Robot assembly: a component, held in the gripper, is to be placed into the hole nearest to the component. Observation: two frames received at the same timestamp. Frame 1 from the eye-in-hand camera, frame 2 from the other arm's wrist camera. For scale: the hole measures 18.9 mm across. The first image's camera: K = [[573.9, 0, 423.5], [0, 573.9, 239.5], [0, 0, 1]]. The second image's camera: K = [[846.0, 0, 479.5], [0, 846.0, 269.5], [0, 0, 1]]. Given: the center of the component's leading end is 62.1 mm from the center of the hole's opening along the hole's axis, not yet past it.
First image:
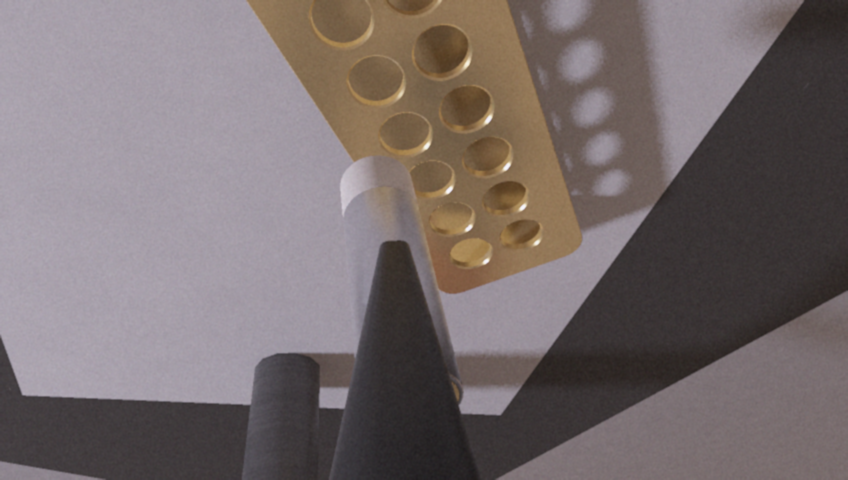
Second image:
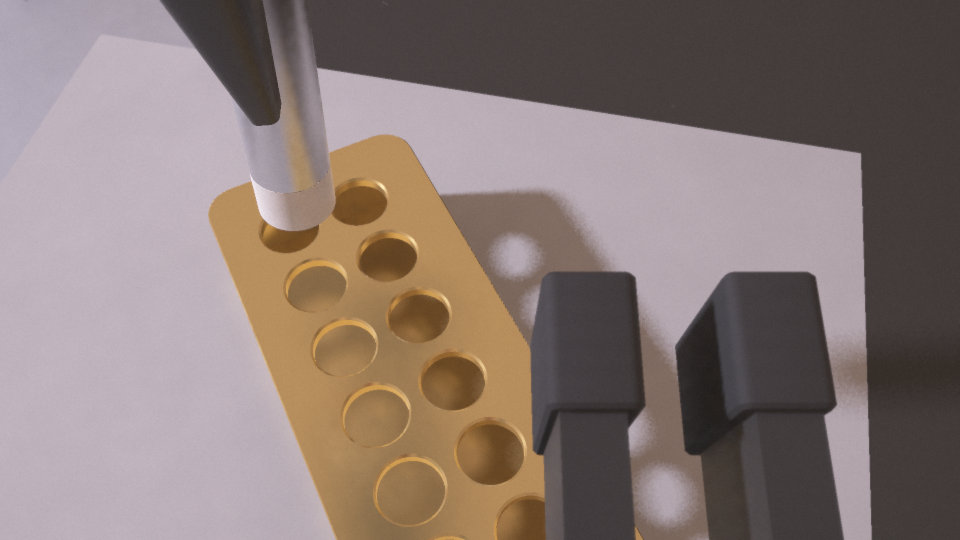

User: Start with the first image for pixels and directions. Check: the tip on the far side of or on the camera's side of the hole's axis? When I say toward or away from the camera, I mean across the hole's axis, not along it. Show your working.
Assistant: The first image: tip at (376, 185), hole at (376, 82)
The second image: tip at (297, 202), hole at (344, 346)
Let g be the gap along the axis, d the offset away from the first image's camera, and s the offset to the right in the first image
s ≈ -2.6 mm
In the first image it looks 25.2 mm out along the axis: 0.5 g + 0.87 d + 0.01 s = 25.2
In the second image it looks 36.3 mm out along the axis: 0.49 g - 0.84 d - 0.23 s = 36.3
Solving: g = 61.7 mm, d = -6.5 mm
So: camera's side
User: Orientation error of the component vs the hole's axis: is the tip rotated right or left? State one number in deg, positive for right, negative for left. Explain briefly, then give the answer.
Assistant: Tip at (376, 185)
20 mm back along its center line: (384, 235)
If it were straight, that would be at (380, 240)
The difference has a component of 4.5 px right
At about 4.33 px/mm, that's 4.5 / 4.33 = 1.0 mm
Its tail end leans asin(1.0 / 20) = 3° that way, so its tip points left
So: -3
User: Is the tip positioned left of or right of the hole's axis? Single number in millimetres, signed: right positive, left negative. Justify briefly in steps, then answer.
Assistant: Tip at (376, 185), hole at (376, 82)
Gap along the axis ≈ 62.1 mm
Pushed straight in, it lands at (367, 65)
Its miss has a component of 7.8 px left
Scale that way ≈ 2.98 px/mm
Offset = 7.8 / 2.98 = 2.6 mm
So: -2.6
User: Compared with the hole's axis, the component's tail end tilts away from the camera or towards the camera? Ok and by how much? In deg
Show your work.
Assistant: If it were straight, the component would be seen about 40° from end-on
It's seen about 36° from end-on
Its tail end leans 40 - 36 = 4° towards the camera, so its tip points away from the camera
So: towards, 4°
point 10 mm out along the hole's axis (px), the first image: (377, 98)
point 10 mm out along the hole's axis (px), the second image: (339, 330)
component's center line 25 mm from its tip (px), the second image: (282, 126)
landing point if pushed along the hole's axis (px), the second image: (335, 327)
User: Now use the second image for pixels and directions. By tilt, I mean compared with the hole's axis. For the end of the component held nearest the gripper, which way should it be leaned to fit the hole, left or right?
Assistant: left
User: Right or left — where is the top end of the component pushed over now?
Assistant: It is pushed over to the right.
